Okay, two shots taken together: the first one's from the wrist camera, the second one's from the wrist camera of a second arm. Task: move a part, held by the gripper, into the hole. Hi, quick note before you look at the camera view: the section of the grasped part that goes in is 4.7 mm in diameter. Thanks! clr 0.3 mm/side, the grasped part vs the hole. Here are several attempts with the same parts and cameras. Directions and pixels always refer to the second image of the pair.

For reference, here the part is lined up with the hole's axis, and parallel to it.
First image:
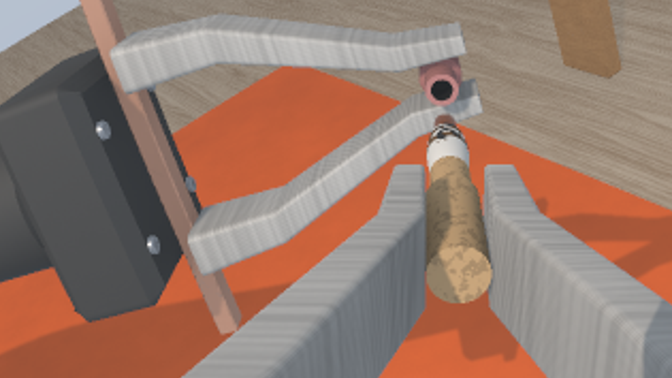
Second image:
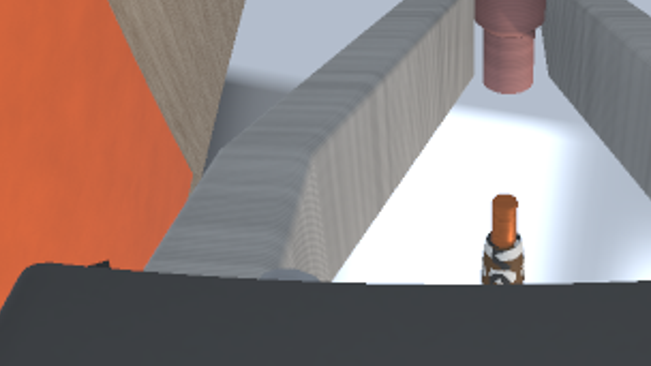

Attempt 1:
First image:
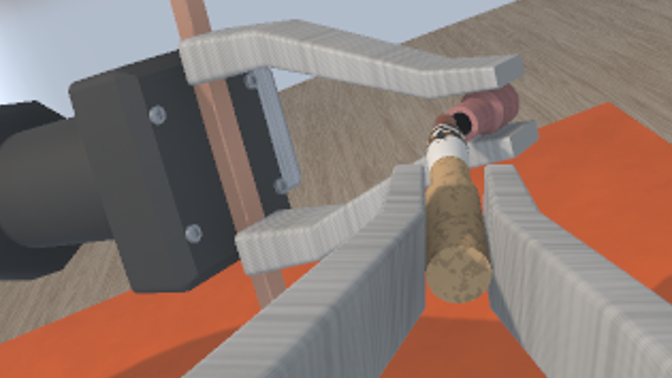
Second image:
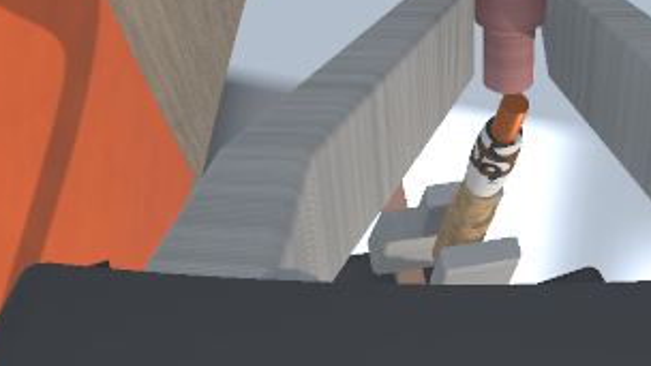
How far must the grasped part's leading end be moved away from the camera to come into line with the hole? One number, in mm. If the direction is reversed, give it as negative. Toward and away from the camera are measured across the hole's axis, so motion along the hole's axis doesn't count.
2.1
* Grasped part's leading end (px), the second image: (515, 102)

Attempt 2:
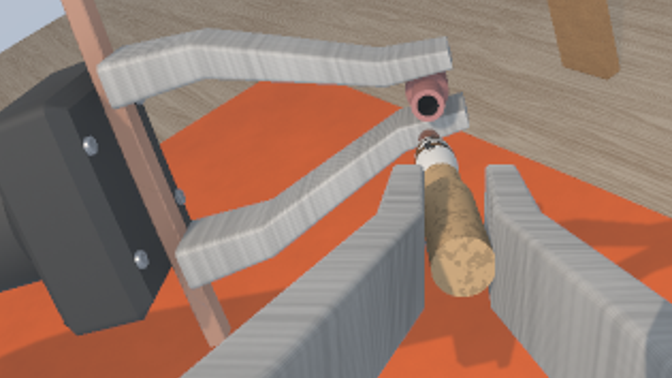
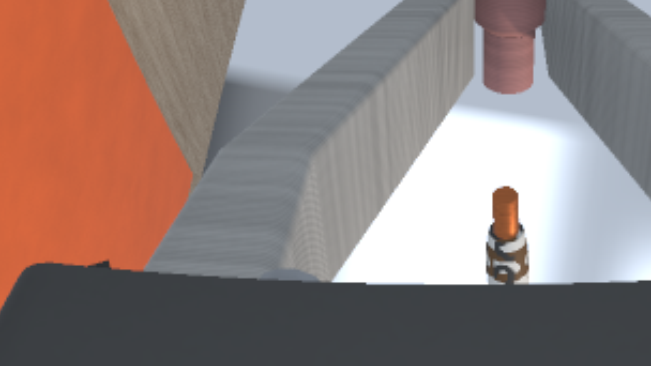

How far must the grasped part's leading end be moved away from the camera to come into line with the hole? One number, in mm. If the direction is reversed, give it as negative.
0.0
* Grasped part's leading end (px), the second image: (505, 194)

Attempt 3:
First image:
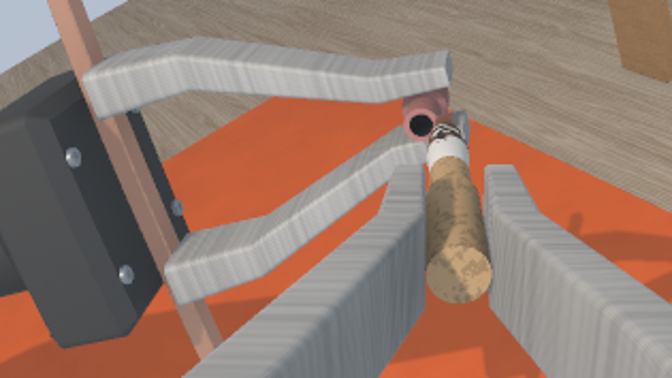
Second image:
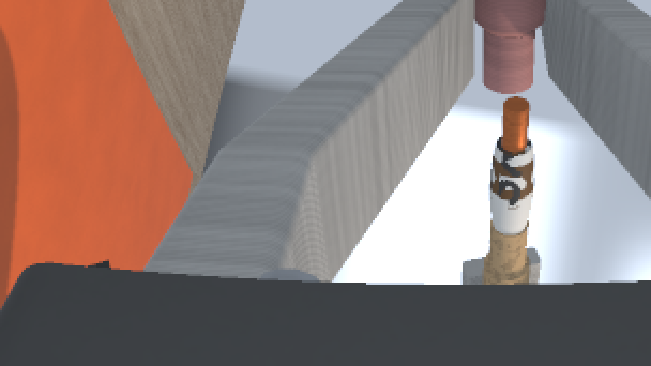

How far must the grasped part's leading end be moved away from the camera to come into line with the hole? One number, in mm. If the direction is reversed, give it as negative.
-6.8
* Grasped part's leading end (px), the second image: (516, 104)
